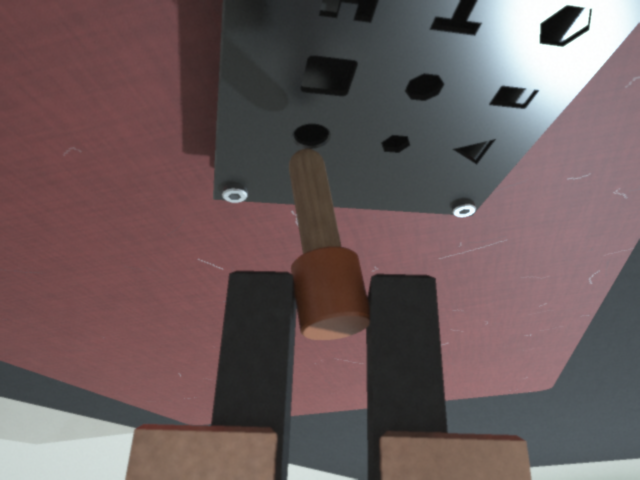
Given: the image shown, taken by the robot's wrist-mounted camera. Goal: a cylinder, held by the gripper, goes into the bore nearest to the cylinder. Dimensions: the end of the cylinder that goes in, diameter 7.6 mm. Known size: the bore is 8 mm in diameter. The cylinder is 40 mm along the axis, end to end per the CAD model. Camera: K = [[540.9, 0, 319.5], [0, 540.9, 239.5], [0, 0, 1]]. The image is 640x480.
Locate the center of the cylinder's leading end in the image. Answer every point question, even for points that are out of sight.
(304, 152)
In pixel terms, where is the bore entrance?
(311, 136)
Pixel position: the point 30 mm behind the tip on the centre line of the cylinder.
(327, 279)
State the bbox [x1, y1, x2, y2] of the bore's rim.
[293, 124, 328, 147]
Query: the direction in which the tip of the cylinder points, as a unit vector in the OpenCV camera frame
[-0.16, -0.87, 0.47]
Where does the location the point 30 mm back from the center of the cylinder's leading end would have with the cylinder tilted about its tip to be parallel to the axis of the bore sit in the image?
(310, 281)
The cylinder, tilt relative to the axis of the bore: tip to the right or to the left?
left
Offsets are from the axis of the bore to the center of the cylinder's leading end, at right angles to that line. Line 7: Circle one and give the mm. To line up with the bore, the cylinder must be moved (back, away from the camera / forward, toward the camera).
Back, away from the camera, 4.2 mm
